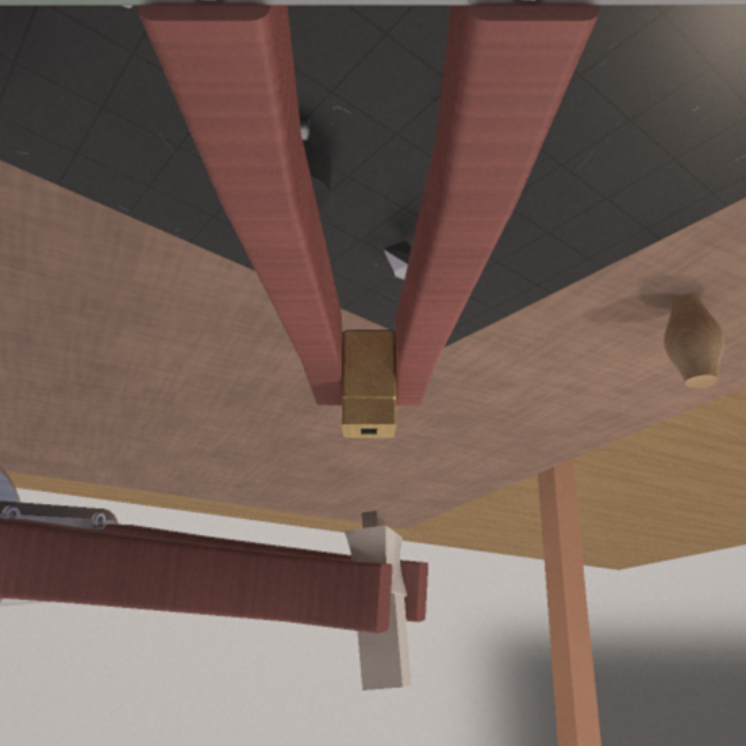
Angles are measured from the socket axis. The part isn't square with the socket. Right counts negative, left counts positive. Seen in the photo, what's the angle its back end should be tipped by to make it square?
5°
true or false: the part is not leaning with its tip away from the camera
false
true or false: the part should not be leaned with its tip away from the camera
true
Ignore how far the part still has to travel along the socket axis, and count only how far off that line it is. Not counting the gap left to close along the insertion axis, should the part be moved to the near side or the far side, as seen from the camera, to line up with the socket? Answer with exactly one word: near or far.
near
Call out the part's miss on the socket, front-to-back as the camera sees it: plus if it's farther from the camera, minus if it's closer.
+8 mm
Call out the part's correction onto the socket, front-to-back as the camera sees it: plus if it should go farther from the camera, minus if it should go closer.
-8 mm
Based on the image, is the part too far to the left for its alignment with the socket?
No
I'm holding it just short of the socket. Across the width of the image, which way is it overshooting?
To the right.
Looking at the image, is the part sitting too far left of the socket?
No
